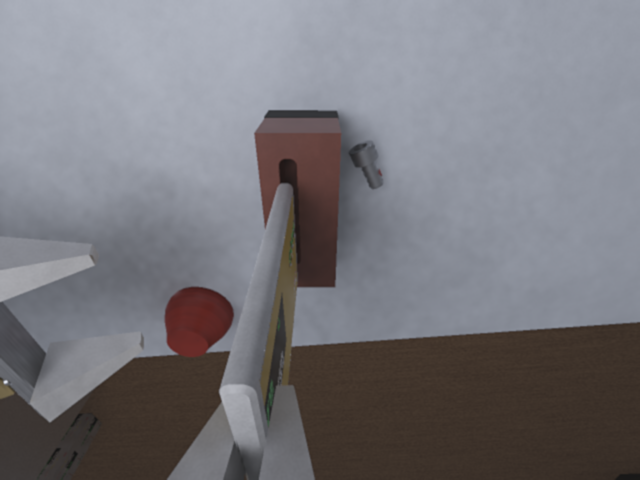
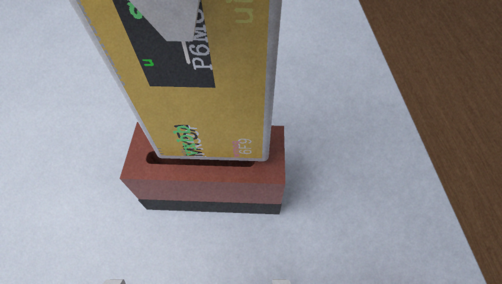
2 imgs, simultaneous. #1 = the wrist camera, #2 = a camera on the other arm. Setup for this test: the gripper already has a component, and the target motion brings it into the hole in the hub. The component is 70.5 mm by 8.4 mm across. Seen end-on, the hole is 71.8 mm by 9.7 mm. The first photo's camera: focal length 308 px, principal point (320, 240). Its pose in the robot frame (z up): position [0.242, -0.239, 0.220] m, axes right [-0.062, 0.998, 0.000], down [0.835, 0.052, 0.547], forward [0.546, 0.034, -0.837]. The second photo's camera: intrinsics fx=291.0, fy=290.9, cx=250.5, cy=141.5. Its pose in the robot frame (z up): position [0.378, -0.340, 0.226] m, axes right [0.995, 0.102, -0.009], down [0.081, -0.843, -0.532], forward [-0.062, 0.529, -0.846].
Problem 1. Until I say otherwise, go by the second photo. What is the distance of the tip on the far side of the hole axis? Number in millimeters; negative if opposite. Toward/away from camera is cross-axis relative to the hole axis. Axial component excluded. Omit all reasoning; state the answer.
-4.4
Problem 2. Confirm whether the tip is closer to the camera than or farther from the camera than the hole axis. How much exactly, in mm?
4.4 mm closer
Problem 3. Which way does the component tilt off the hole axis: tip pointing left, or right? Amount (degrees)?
0°
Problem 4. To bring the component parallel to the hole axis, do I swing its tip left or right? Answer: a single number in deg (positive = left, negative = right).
0
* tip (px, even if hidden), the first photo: (288, 237)
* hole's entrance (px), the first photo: (290, 217)
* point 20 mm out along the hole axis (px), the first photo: (287, 235)
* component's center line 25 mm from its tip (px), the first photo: (284, 263)
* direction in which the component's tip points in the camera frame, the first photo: [0.00, -0.55, 0.84]
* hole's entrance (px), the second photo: (200, 158)
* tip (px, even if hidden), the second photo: (213, 154)
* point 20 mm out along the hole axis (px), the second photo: (195, 142)
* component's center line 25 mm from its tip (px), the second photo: (207, 132)
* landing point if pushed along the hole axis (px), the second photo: (214, 160)
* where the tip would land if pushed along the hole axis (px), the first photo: (289, 231)
